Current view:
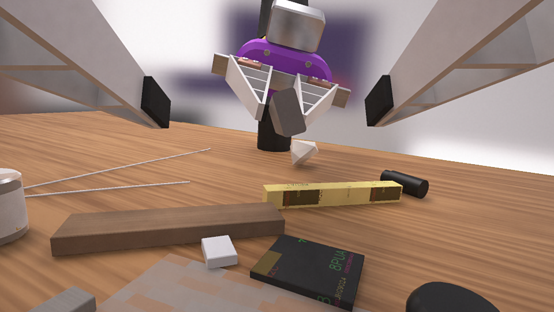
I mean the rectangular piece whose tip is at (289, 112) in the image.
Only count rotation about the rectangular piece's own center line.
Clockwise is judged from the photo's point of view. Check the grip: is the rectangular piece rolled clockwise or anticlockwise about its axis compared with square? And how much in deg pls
31° anticlockwise
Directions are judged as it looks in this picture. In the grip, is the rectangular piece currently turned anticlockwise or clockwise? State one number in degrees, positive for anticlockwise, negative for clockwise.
31
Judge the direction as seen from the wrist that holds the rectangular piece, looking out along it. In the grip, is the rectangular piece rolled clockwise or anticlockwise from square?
Clockwise
